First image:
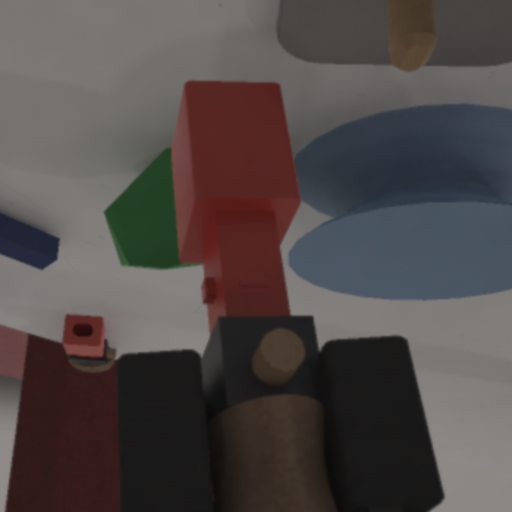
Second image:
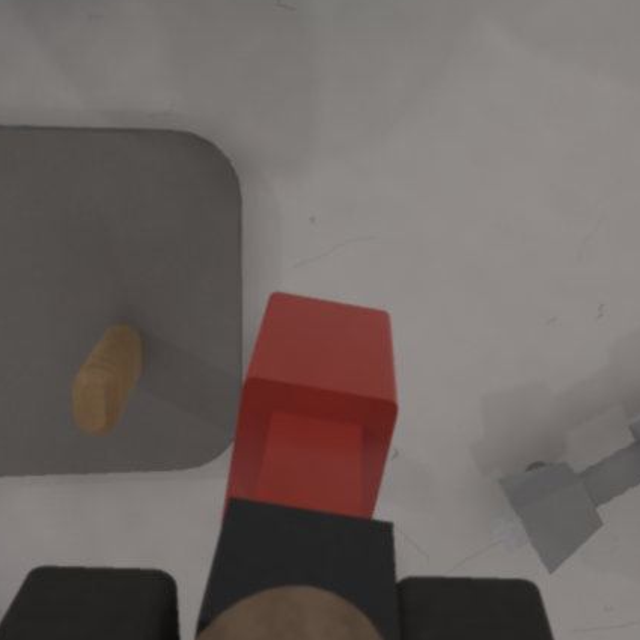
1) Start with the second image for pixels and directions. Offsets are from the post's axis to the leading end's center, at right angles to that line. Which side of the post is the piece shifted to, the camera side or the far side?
The camera side, 13 mm.
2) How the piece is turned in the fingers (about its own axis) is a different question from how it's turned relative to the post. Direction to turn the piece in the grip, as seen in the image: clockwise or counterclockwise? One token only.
counterclockwise
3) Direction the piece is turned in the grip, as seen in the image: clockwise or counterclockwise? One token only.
clockwise
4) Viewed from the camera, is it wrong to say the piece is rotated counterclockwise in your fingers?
Yes
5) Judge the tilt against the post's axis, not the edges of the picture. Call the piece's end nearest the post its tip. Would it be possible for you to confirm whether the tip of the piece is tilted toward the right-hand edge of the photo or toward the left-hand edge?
It is tilted toward the right-hand edge.
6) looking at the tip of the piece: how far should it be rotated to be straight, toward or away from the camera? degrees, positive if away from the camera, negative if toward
+9.6°
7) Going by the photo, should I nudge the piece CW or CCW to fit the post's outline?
Nudge it 8.8° CCW.
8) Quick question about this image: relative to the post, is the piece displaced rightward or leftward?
It's displaced rightward.
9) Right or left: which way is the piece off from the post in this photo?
It's off to the right.
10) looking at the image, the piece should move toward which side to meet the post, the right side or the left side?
the left side
